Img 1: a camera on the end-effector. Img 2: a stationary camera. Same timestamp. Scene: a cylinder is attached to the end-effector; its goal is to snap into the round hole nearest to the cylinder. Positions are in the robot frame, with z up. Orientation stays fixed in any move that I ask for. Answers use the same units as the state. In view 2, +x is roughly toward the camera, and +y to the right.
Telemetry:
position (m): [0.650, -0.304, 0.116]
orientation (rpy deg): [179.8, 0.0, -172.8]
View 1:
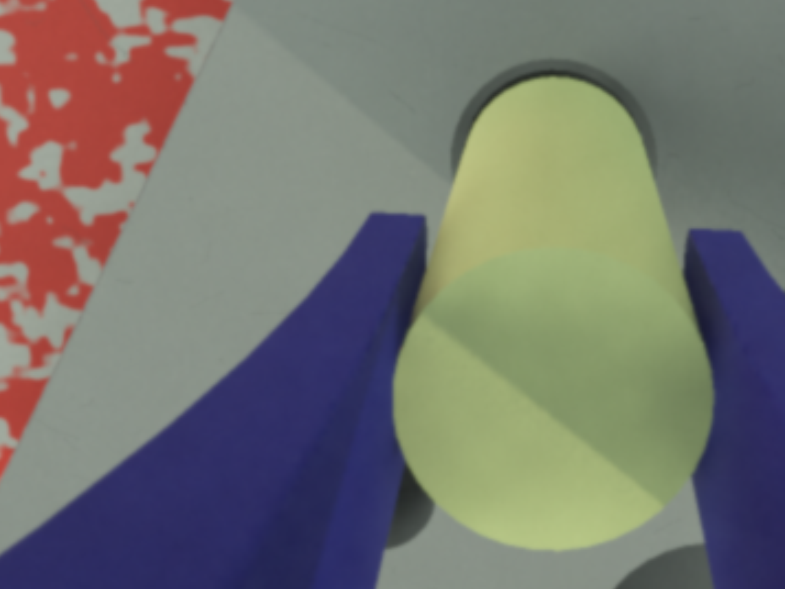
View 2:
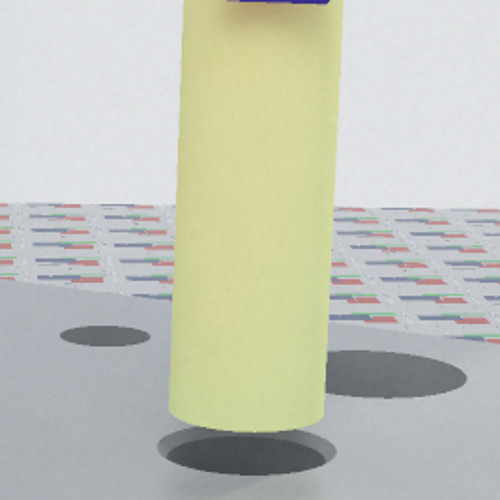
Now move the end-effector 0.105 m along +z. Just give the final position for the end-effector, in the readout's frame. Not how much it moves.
[0.650, -0.304, 0.221]
